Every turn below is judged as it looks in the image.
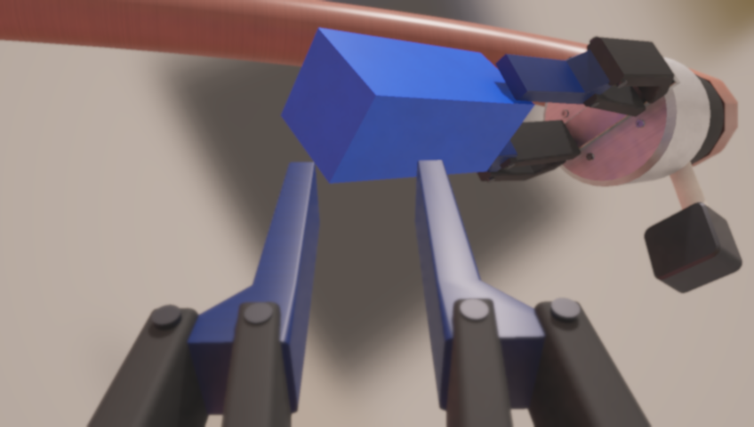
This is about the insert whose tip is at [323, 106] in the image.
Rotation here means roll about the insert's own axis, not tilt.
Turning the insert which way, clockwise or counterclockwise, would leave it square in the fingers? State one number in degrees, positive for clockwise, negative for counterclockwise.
+16.2
